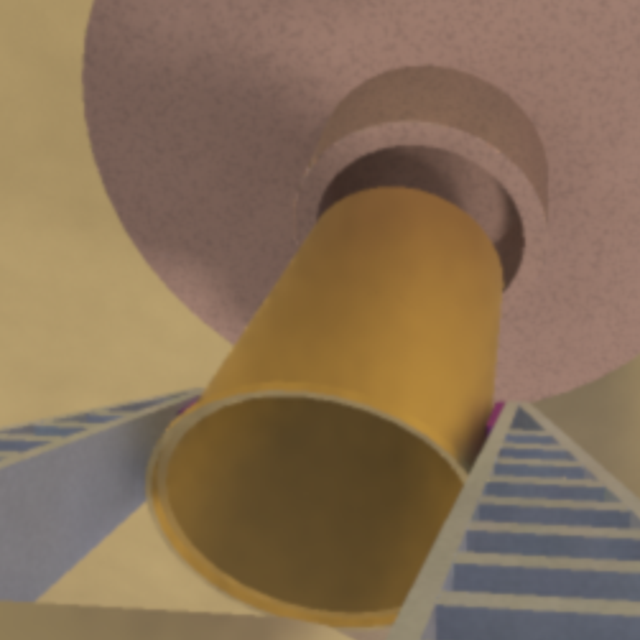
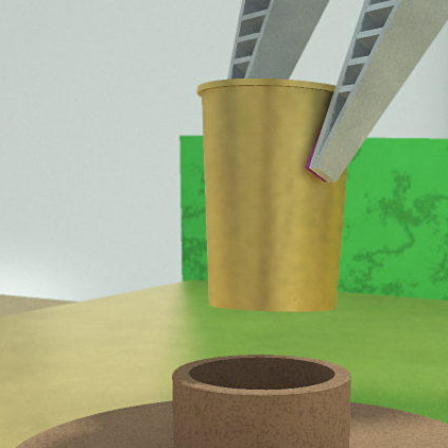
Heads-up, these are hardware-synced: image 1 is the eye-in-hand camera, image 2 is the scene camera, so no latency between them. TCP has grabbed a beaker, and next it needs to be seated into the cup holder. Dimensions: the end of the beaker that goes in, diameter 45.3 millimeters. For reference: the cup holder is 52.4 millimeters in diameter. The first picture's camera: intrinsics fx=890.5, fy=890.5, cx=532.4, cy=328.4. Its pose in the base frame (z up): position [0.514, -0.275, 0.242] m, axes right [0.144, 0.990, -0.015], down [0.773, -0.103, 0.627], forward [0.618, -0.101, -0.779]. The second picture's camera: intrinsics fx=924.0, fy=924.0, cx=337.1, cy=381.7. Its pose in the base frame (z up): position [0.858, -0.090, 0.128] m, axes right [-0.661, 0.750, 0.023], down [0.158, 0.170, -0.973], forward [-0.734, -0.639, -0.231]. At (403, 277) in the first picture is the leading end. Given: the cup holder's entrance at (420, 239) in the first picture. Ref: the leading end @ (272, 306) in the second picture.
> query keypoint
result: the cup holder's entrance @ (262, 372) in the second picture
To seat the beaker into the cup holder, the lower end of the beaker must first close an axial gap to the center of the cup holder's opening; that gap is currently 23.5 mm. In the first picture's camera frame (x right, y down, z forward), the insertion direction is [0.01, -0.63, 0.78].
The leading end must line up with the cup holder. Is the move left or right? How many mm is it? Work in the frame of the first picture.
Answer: 2.1 mm right
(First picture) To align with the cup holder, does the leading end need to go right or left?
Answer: Right
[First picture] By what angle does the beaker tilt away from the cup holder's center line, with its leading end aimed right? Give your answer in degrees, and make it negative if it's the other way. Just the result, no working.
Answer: 3.7
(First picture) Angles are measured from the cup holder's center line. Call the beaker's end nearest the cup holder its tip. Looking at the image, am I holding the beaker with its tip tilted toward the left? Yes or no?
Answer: No
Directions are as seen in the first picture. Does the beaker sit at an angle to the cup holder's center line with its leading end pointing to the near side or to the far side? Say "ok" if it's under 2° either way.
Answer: Far side
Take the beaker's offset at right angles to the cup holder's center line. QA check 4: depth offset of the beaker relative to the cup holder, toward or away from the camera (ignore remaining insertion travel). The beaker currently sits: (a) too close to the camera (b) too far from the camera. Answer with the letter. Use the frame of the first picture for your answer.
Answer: a
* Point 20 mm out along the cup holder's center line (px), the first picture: (411, 286)
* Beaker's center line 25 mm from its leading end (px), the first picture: (381, 342)
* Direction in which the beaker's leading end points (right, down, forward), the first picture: [0.07, -0.58, 0.81]
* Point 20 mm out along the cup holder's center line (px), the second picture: (262, 317)
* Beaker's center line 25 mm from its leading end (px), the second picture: (274, 235)
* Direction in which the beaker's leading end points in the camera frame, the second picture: [-0.03, 0.99, 0.16]
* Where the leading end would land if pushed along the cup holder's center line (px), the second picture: (272, 370)
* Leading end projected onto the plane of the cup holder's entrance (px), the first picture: (415, 222)
